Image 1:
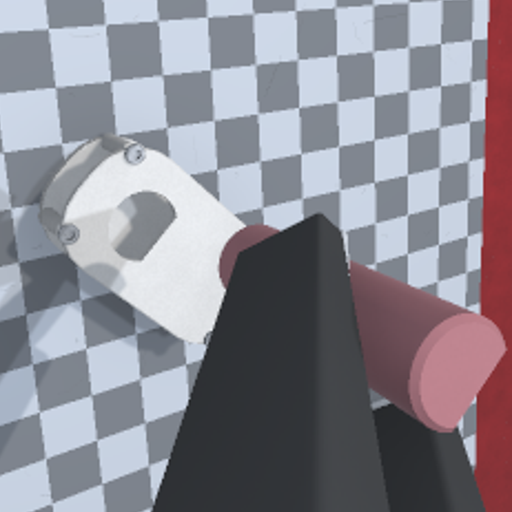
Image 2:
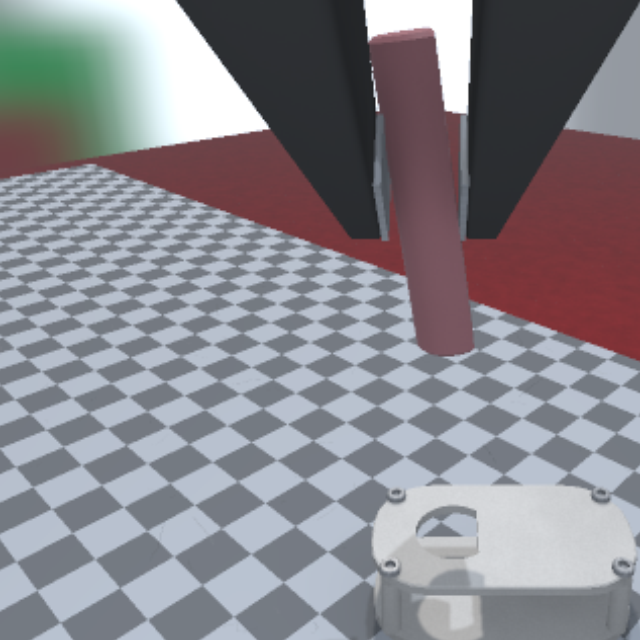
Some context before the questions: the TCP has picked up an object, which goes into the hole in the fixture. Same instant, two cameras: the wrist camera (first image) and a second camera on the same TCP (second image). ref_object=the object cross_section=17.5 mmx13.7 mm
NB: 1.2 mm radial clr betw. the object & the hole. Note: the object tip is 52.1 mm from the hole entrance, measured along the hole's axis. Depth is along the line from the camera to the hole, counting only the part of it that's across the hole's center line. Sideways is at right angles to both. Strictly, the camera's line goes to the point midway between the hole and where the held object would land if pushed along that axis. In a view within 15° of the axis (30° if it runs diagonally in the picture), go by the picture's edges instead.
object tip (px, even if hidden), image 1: x=253, y=262
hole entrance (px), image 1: x=143, y=226
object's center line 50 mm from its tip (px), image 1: x=380, y=330
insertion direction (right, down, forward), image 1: [-0.55, -0.20, 0.81]
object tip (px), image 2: x=453, y=340
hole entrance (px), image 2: x=453, y=531
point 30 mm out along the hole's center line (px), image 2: x=454, y=433
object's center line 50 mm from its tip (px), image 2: x=424, y=134
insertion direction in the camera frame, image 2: [0.00, 0.92, 0.38]
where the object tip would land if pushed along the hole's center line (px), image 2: x=452, y=513
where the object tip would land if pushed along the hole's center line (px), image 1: x=157, y=206

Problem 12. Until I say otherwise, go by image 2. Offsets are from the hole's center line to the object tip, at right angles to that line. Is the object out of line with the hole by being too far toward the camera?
No

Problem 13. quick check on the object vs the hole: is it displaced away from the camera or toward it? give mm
away from the camera, 7 mm

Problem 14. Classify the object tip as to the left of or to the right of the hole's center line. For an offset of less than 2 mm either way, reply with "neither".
neither

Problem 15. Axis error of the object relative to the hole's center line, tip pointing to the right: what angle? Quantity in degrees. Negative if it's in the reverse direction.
8

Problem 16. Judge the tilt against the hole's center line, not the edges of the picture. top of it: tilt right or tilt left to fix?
right

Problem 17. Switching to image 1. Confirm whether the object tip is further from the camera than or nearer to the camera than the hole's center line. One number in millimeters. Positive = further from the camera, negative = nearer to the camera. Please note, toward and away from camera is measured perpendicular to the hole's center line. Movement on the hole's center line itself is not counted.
0
